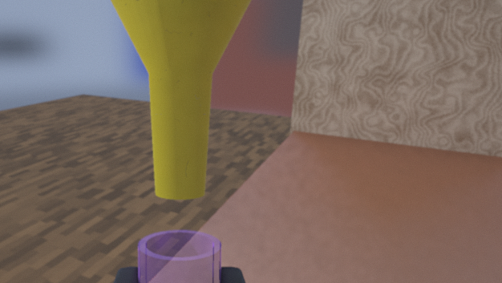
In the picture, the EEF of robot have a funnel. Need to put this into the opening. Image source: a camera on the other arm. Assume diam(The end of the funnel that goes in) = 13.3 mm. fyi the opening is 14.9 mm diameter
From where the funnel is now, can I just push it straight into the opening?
Yes. It's lined up and straight, so push it straight in.
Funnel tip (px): [180, 193]
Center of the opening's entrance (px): [179, 243]
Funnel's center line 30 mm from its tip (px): [180, 51]
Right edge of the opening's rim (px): [213, 243]
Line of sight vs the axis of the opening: 69°
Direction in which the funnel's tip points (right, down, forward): [0.00, 0.99, 0.10]
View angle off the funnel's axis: 77°
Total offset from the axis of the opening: 0.3 mm
